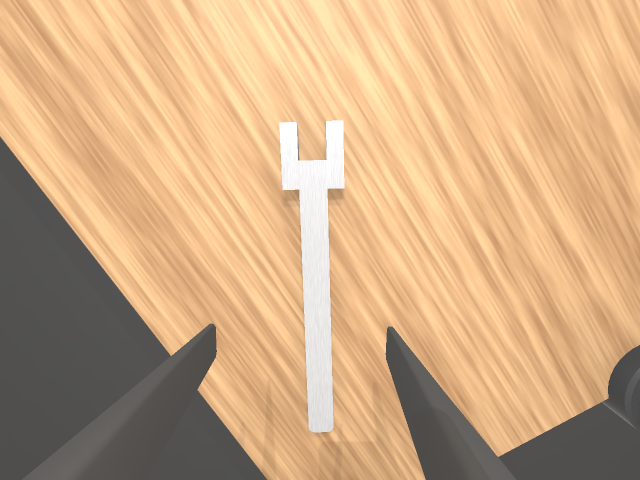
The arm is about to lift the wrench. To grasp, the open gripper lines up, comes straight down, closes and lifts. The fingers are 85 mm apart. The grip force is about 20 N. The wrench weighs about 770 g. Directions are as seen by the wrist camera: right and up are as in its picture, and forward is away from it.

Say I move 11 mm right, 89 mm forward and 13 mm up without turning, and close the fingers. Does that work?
No.

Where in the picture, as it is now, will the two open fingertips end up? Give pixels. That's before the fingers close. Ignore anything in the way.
(267, 287) and (377, 289)

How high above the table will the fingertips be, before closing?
39 mm
